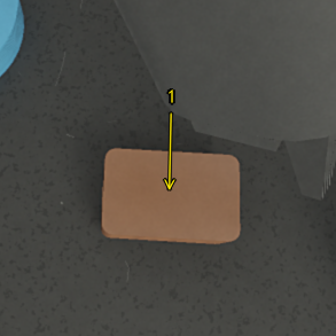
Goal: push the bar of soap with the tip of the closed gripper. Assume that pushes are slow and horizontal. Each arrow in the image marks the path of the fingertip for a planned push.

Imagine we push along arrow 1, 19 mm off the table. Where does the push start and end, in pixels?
From [171, 113] to [169, 188]

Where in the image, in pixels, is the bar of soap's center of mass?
[167, 197]

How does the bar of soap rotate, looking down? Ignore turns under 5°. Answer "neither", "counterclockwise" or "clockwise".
neither
